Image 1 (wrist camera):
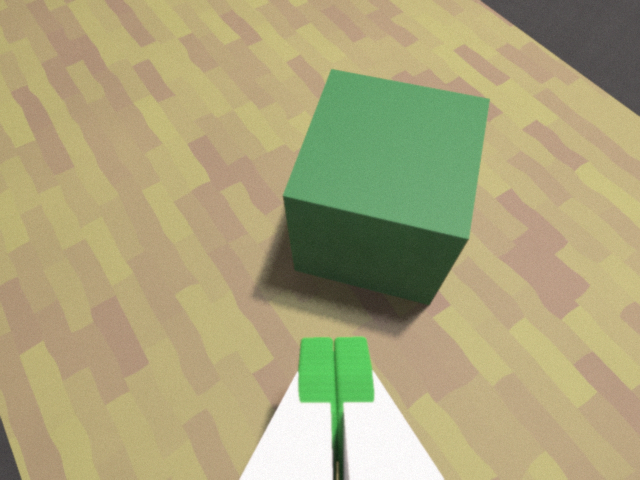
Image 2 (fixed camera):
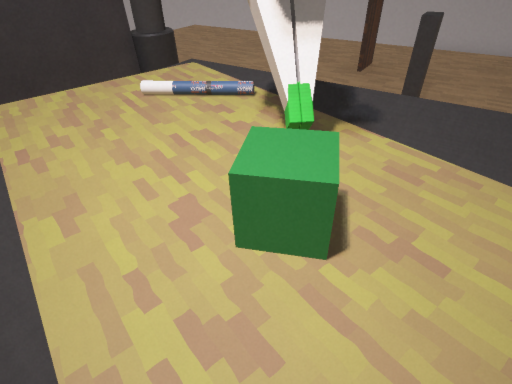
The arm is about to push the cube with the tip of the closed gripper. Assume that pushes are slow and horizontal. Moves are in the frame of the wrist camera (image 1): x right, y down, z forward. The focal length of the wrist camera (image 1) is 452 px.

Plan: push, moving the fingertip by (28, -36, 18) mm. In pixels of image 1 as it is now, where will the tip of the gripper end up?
(420, 238)

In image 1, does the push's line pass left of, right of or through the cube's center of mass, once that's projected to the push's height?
Right of it

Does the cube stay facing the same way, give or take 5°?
No

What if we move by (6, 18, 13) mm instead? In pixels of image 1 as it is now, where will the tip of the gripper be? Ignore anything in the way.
(353, 418)

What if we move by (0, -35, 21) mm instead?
(331, 241)
